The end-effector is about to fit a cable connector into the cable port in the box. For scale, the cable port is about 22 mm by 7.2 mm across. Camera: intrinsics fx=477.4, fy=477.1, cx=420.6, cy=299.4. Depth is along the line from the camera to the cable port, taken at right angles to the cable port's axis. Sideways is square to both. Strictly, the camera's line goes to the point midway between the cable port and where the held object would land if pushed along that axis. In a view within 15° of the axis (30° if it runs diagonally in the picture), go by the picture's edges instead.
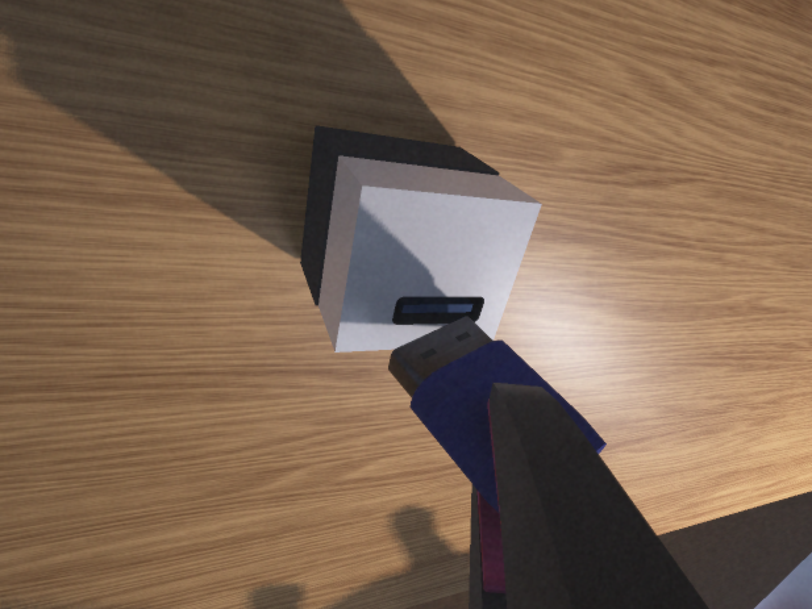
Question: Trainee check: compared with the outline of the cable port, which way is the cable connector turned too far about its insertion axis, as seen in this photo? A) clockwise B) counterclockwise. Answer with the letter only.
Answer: B

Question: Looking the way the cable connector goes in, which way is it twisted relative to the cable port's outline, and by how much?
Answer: Counterclockwise, 9°

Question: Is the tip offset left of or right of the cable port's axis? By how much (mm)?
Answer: 5.7 mm left

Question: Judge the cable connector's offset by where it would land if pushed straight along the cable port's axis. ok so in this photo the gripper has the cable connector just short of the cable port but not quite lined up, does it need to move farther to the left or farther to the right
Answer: farther to the right

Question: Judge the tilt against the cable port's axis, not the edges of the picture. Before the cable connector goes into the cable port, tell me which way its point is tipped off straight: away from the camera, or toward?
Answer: Toward

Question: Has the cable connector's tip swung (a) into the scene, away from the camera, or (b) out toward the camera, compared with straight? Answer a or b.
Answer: b

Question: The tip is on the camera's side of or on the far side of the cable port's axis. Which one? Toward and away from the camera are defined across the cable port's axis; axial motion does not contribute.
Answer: far side

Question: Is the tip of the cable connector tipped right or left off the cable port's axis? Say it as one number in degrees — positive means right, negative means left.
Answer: -9

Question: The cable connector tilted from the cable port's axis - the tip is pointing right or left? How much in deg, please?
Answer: 9° left
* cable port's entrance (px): (439, 310)
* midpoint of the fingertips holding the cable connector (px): (503, 431)
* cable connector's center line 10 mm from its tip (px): (459, 373)
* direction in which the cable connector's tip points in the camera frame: [-0.61, -0.62, 0.50]
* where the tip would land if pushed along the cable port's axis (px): (420, 327)
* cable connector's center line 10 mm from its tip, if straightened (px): (448, 371)
